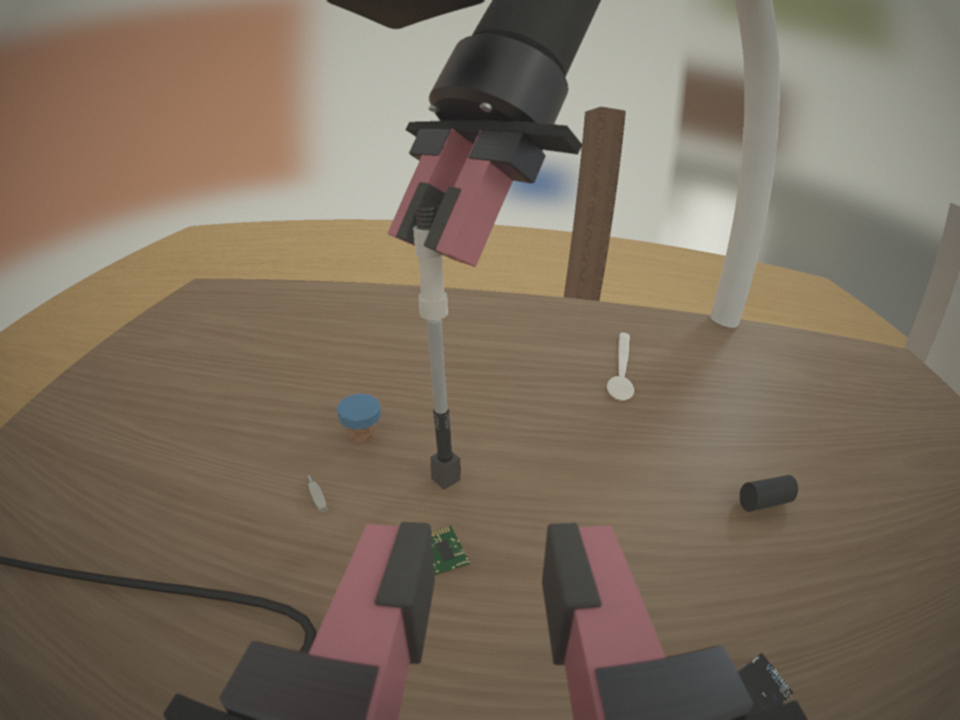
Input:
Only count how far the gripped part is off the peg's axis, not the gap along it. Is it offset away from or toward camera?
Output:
Toward

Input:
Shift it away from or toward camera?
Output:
Away
